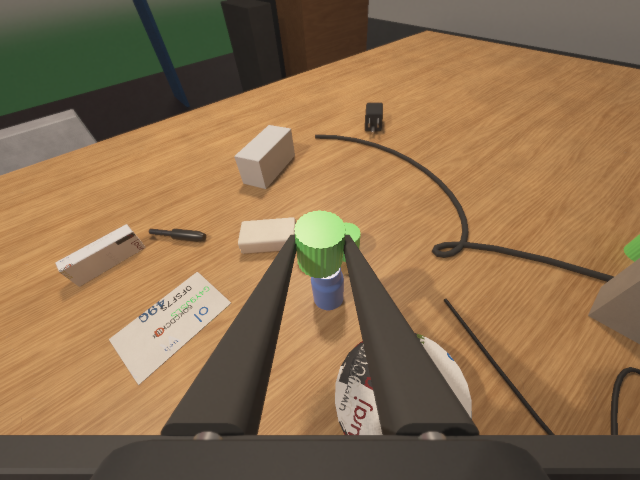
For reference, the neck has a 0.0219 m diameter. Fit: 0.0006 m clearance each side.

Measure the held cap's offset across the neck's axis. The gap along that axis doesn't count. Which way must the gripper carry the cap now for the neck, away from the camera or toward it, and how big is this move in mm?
Away from the camera, 22.6 mm.
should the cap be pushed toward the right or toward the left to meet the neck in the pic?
toward the right
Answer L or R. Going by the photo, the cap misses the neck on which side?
L
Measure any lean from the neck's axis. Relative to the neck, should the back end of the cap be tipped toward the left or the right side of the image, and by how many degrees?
Toward the left side, 4 degrees
